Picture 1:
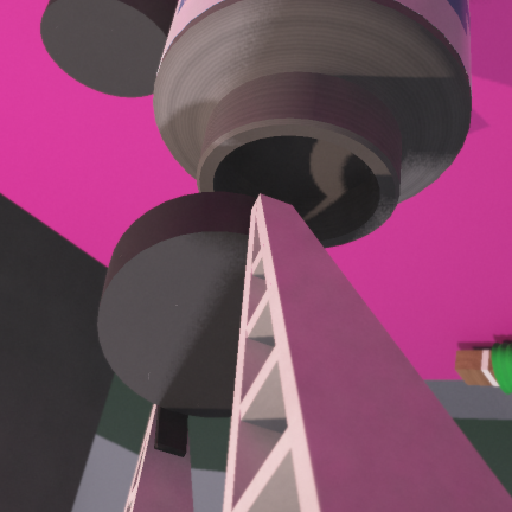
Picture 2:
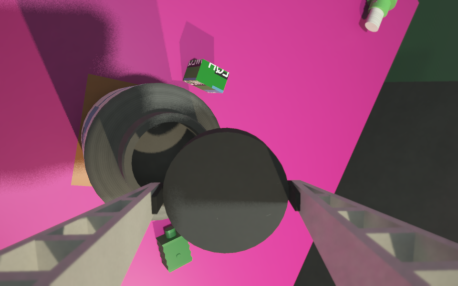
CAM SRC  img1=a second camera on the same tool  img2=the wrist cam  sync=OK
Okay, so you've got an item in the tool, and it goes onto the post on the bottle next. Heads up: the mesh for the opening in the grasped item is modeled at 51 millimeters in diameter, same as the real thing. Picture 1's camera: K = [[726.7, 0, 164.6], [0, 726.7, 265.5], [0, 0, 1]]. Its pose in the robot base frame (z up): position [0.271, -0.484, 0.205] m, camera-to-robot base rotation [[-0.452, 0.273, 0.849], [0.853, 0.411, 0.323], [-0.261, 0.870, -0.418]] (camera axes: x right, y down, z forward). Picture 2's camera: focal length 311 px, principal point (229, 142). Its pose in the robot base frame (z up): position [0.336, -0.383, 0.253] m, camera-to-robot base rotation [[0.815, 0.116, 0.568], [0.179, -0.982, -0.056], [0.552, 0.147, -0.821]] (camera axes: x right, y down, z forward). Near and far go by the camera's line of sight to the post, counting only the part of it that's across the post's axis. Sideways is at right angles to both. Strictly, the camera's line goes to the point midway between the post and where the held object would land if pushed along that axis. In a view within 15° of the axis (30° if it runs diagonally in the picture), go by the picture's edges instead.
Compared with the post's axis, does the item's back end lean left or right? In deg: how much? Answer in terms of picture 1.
Right, 7°
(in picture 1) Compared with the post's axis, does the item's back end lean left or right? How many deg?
Right, 7°
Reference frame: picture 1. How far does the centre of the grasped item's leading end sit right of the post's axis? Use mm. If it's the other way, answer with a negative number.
-15.6
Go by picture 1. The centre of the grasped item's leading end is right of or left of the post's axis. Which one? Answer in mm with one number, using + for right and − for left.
-15.6
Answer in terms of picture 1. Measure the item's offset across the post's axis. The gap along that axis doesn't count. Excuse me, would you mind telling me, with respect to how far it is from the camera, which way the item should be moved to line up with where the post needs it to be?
Nearer the camera
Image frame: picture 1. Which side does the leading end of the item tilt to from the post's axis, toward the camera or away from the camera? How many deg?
Away, 24°
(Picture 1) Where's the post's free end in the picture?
(294, 193)
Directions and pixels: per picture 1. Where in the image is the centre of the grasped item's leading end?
(215, 287)
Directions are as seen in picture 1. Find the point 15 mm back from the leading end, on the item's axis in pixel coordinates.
(214, 323)
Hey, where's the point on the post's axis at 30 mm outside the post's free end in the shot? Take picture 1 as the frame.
(280, 297)
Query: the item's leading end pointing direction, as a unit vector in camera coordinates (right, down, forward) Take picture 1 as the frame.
[0.06, -0.55, 0.83]
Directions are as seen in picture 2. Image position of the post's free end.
(172, 160)
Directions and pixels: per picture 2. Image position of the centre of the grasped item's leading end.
(225, 182)
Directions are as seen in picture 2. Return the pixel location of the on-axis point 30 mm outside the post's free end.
(191, 173)
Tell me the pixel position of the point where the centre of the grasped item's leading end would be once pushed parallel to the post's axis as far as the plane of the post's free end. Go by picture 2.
(210, 173)
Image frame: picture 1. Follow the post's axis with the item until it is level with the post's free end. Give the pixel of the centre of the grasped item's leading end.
(227, 224)
